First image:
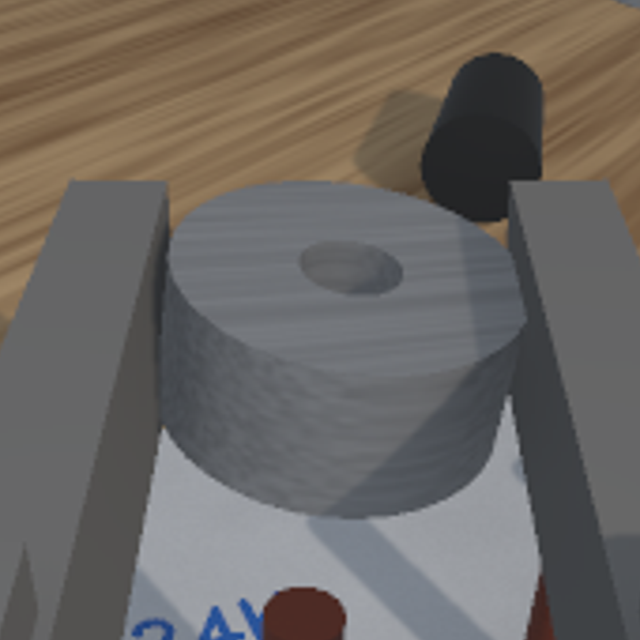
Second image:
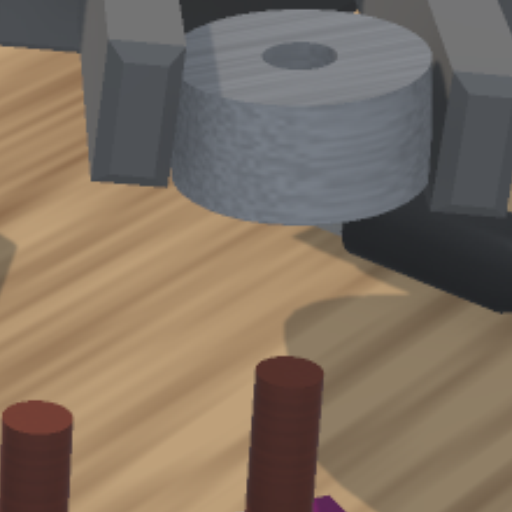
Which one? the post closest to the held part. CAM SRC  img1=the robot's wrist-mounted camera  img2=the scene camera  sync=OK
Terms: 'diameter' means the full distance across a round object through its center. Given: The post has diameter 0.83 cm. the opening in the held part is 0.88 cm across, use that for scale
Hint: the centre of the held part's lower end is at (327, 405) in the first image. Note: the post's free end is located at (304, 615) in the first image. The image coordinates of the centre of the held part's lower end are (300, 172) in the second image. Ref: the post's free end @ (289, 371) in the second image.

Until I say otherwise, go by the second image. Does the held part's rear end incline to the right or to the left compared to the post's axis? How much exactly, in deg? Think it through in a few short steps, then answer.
Lower end at (300, 172)
10 mm back along its center line: (300, 93)
If it were straight, that would be at (306, 94)
The difference has a component of 6.6 px to the left
At about 8.62 px/mm, that's 6.6 / 8.62 = 0.8 mm
Its rear end leans asin(0.8 / 10) = 5° that way, so its lower end points to the right
So: 5° left
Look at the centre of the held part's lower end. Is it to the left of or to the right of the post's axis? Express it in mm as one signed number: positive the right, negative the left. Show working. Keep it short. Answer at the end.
Lower end at (300, 172), post at (289, 371)
Gap along the axis ≈ 26.5 mm
Pushed straight on, it lands at (284, 375)
Its miss has a component of 4.6 px to the left
Scale that way ≈ 8.32 px/mm
Offset = 4.6 / 8.32 = 0.6 mm
So: -0.6
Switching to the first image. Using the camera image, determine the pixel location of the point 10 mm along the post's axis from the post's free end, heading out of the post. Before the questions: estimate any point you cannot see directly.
(309, 545)
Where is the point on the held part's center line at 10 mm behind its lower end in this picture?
(343, 314)
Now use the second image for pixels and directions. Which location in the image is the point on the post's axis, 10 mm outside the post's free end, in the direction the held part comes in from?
(295, 296)
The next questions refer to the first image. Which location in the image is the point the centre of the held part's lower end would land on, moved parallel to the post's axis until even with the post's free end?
(311, 609)
